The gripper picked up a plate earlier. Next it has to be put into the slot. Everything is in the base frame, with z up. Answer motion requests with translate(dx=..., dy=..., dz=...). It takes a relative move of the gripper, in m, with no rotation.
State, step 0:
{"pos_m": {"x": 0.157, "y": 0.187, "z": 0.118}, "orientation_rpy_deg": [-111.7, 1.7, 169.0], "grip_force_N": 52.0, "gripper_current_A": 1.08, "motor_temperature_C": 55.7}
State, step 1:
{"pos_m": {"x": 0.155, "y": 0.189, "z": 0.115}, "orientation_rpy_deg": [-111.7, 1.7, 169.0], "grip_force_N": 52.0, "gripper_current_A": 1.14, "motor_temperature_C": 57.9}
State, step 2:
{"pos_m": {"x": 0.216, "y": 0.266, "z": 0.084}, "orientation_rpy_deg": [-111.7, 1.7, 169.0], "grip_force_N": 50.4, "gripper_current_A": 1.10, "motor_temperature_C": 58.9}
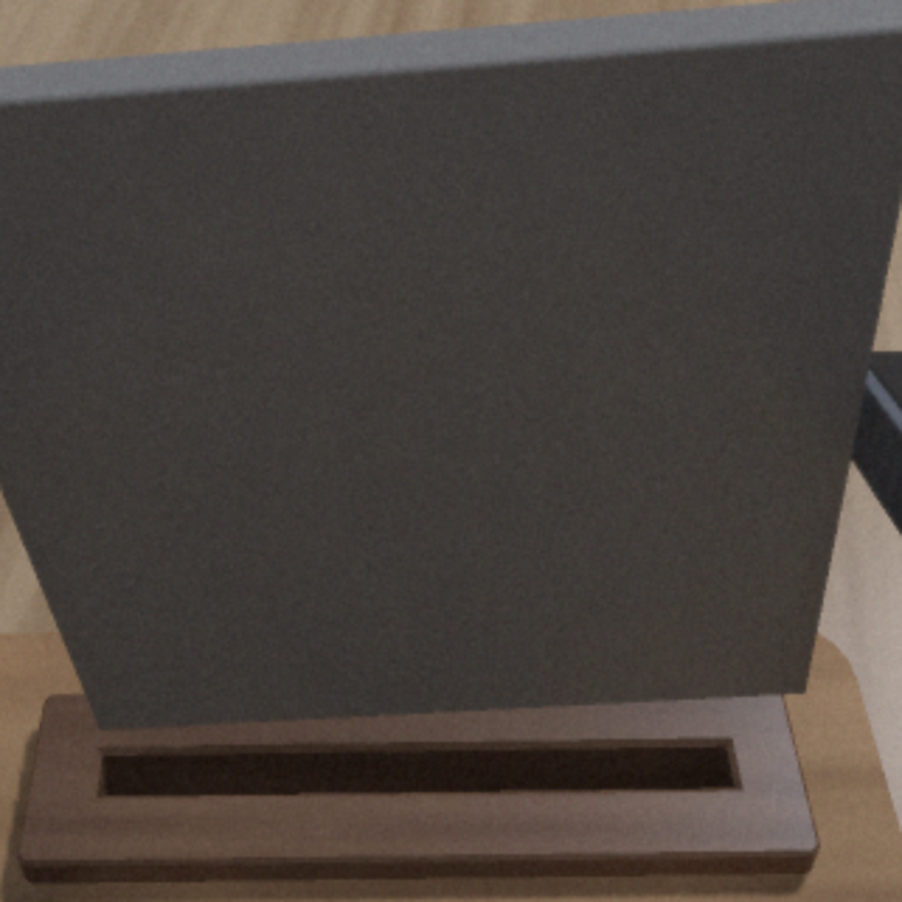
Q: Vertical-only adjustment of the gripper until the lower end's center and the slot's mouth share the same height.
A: translate(dx=0.000, dy=0.000, dz=-0.018)
